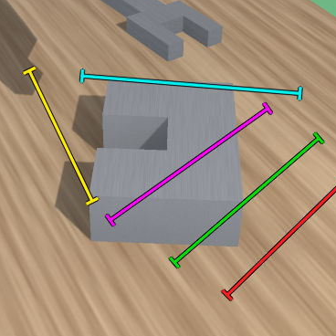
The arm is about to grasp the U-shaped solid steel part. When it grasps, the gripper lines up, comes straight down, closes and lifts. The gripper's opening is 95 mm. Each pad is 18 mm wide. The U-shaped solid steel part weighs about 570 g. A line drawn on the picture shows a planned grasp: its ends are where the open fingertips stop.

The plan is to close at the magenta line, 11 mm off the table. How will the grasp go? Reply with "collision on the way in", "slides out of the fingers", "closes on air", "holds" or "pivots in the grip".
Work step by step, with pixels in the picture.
Open fingertips: (110, 220) and (267, 108)
Way in: a finger hits the U-shaped solid steel part at (91, 186).
Answer: collision on the way in
